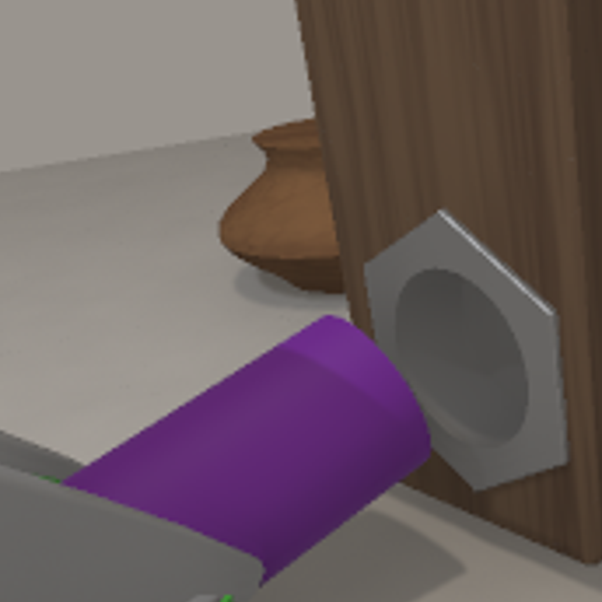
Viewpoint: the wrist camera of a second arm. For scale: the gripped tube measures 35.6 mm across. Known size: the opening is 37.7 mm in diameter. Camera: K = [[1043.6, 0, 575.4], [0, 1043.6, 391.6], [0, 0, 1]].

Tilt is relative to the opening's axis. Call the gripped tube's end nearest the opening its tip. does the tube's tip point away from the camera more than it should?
no
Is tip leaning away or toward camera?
toward
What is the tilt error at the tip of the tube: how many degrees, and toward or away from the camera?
12° toward the camera
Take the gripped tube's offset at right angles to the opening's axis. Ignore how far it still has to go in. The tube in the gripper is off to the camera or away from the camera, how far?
Away from the camera, 16.6 mm.
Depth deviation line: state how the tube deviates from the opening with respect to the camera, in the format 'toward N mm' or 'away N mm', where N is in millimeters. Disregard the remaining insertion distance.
away 16.6 mm
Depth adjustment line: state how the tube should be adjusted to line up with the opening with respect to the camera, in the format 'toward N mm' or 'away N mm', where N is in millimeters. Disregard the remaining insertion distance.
toward 16.6 mm
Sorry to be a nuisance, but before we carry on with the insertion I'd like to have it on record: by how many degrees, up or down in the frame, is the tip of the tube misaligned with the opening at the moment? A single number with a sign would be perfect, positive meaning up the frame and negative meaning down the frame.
+9°
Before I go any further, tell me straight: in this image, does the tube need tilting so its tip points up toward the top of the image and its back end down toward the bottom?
No
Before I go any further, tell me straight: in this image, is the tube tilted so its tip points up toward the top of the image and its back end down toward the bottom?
Yes
